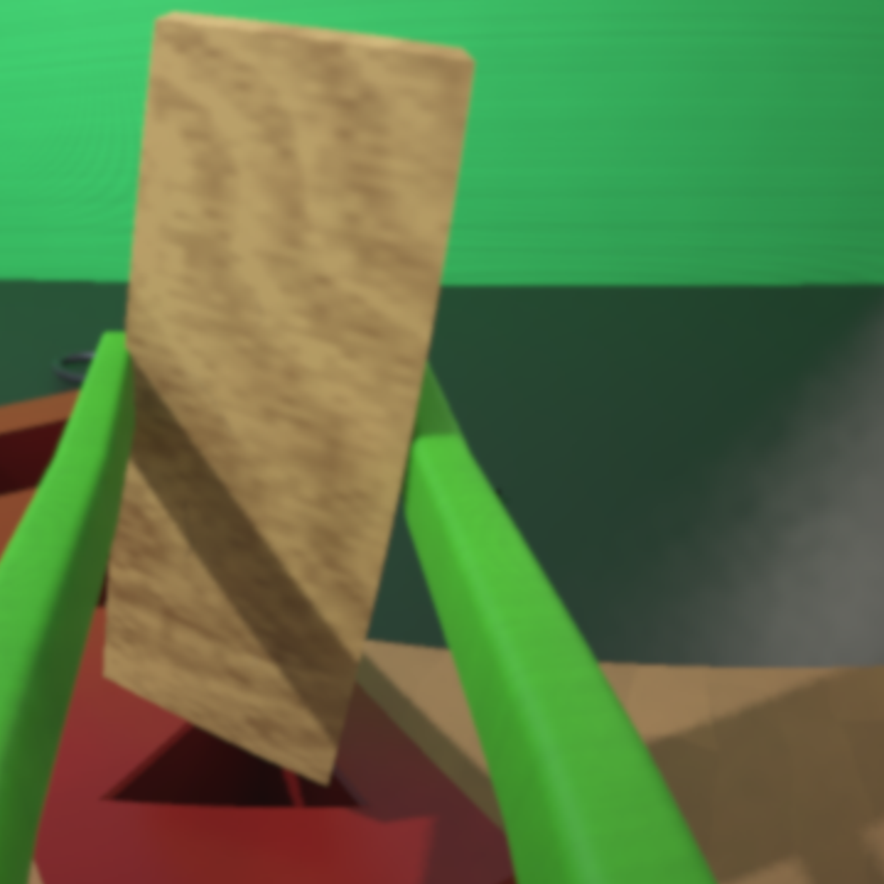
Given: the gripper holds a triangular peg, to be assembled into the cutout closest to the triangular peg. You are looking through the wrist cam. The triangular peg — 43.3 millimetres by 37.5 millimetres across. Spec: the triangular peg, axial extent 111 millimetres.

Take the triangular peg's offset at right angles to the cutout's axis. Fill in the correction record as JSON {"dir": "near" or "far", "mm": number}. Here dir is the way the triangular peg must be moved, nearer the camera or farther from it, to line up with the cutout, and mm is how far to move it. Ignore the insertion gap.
{"dir": "near", "mm": 1}
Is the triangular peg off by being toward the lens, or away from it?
Away from the lens, 1 mm.
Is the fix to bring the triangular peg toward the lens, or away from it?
Toward the lens, 1 mm.
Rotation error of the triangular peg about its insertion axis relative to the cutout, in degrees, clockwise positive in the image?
+24.7
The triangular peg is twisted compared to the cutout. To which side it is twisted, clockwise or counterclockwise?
Clockwise
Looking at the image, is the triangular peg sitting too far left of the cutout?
No
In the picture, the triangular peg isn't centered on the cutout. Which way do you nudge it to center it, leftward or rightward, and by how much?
Leftward, 2 mm
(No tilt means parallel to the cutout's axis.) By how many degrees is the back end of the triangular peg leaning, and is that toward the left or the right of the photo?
10.9°, toward the right.
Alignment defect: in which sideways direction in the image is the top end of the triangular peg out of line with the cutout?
Right
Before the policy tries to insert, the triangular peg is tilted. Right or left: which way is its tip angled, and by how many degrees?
Left, 10.9 degrees
